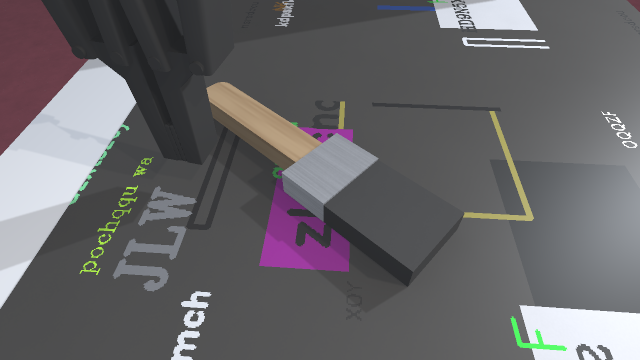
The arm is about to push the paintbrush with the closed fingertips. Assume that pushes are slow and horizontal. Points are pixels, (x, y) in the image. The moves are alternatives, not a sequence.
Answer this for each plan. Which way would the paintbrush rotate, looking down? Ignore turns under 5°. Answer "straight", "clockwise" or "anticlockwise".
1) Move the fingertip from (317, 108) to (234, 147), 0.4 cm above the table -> anticlockwise
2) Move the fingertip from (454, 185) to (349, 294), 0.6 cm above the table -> clockwise
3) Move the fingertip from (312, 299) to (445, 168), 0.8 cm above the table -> anticlockwise
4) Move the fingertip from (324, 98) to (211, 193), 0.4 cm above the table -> anticlockwise
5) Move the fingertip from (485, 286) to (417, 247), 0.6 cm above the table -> straight
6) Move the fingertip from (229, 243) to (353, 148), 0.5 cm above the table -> anticlockwise
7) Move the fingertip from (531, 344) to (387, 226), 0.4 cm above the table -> straight
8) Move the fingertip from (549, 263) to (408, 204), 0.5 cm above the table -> straight
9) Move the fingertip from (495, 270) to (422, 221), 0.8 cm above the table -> straight
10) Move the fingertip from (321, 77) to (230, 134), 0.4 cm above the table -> anticlockwise
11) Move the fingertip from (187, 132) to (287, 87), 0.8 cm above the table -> clockwise
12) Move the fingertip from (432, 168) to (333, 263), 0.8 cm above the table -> clockwise
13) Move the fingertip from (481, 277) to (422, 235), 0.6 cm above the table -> straight
